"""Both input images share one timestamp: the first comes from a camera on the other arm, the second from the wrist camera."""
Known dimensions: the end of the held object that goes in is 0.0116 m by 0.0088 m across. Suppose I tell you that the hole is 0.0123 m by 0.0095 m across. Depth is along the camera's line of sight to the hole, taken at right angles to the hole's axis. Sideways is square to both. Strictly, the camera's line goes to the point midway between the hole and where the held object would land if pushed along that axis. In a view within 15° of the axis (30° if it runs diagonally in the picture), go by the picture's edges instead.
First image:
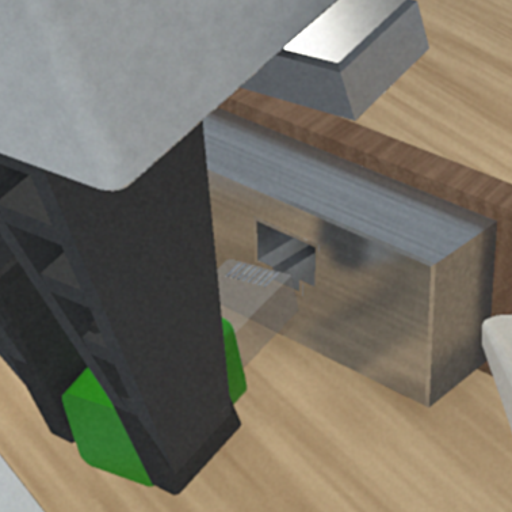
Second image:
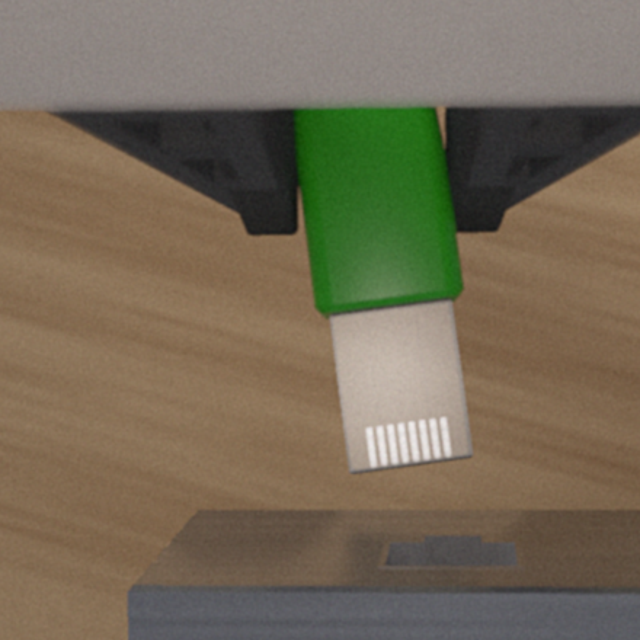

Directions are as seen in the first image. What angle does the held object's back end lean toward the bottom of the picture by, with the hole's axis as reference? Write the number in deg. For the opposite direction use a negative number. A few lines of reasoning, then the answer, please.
Tip at [264, 283]
30 mm back along its center line: [136, 412]
If it were straight, that would be at [112, 377]
The difference has a component of 42.8 px toward the bottom of the picture
At about 7.36 px/mm, that's 42.8 / 7.36 = 5.8 mm
Its back end leans asin(5.8 / 30) = 11° that way, so its tip points toward the top of the picture
=> +11
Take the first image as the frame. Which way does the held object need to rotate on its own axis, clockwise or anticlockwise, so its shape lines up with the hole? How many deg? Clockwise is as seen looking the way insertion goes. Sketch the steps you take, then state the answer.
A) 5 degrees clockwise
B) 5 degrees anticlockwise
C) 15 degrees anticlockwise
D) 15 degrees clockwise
Across its tip, its midline runs from [234, 274] to [296, 291]
Matched to the hole, that would run from [233, 272] to [296, 294]
So it's rolled about 5° anticlockwise
=> A
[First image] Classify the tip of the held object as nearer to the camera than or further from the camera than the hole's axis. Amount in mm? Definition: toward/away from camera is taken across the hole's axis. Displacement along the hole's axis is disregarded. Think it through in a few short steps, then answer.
The first image: tip at [264, 283], hole at [286, 253]
The second image: tip at [411, 463], hole at [451, 554]
Let g be the gap along the axis, d the offset away from the first image's camera, and s the offset downward in the first image
s ≈ 2.2 mm
In the first image it looks 5.0 mm out along the axis: 0.78 g + 0.63 d = 5.0
In the second image it looks -3.7 mm across the axis (right is positive): 0.75 d - 0.66 s = -3.7
Solving: g = 8.8 mm, d = -3.0 mm
=> 3.0 mm nearer
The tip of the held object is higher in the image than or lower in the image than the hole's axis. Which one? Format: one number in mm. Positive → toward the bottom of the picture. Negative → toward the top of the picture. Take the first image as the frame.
+2.2
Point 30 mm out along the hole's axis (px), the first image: [142, 340]
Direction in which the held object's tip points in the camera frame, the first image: [0.45, -0.47, 0.76]
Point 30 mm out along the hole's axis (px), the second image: [446, 241]
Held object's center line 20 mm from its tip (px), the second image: [383, 257]
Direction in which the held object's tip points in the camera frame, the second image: [0.13, 0.98, -0.14]
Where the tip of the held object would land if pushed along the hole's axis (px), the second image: [412, 555]
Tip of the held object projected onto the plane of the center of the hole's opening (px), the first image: [303, 259]
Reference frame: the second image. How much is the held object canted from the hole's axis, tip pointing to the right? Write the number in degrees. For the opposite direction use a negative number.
+7
